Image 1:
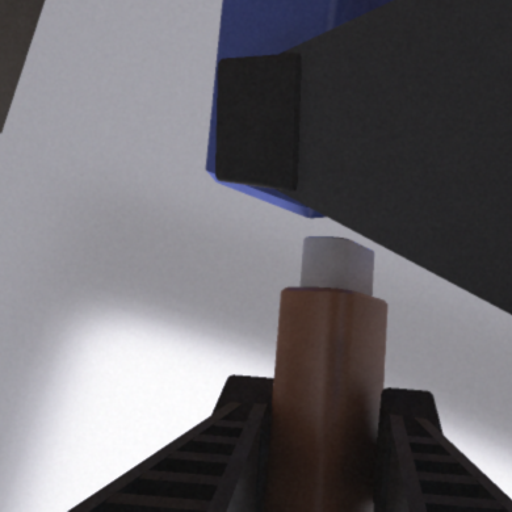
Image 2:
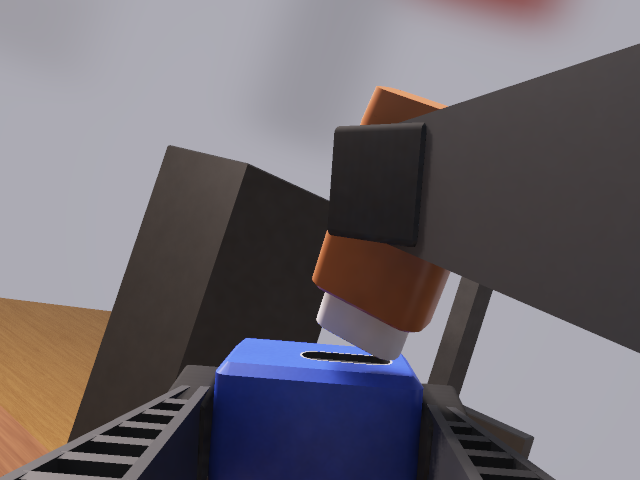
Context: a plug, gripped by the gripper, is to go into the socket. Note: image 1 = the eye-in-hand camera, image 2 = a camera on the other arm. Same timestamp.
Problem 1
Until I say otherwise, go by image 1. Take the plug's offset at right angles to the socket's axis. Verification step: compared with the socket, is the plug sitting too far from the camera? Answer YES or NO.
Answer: NO
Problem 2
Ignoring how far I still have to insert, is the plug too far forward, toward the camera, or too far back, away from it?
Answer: It's too far forward.
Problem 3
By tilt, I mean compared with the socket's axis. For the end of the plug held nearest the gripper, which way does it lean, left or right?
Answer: right
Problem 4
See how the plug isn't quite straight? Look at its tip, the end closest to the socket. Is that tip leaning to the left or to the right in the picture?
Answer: Left
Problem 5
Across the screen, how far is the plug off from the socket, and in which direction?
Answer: 4 mm to the right
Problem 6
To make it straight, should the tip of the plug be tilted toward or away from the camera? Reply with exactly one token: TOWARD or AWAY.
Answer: TOWARD
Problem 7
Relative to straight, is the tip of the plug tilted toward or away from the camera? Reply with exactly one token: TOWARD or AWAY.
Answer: AWAY
